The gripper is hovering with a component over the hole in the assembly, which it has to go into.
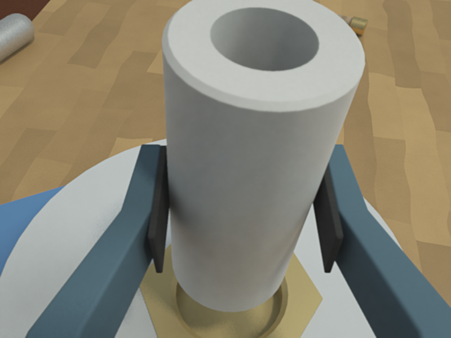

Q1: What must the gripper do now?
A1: Swing the component's rear end 2° to the left, pivoting on its tip. Shift the component 1 mm to the right. Then push it straight in.
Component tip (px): x=229, y=256
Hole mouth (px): x=229, y=288
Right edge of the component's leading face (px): x=285, y=262
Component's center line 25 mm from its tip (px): x=235, y=216
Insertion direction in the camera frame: [-0.03, 0.66, 0.75]
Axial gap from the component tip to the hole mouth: 25 mm
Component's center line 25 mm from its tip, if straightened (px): x=232, y=215
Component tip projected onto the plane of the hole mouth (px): x=226, y=288
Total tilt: 3°
